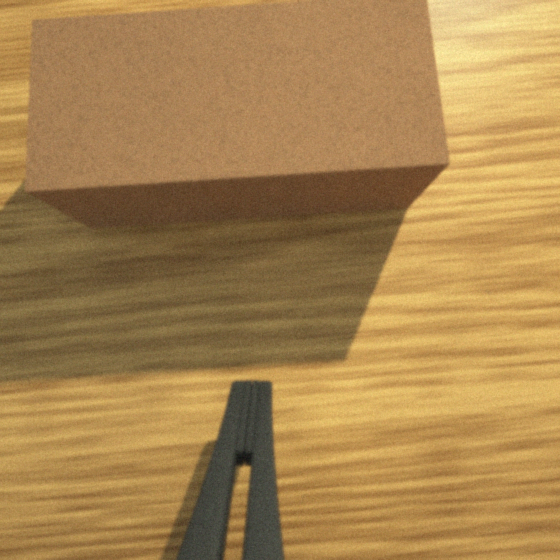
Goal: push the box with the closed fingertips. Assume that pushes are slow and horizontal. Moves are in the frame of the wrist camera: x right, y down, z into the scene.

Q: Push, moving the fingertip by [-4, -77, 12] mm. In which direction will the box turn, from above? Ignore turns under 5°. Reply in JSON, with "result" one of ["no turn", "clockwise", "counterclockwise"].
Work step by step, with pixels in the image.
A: The push goes from [252, 386] to [242, 144].
In the image, it goes mostly up.
The center of mass is at [240, 123]. Projected to the push's height, it's at [242, 132].
The push's line passes through the center of mass.
Pushing up, through the center of mass, slides it with almost no turn.
Answer: {"result": "no turn"}
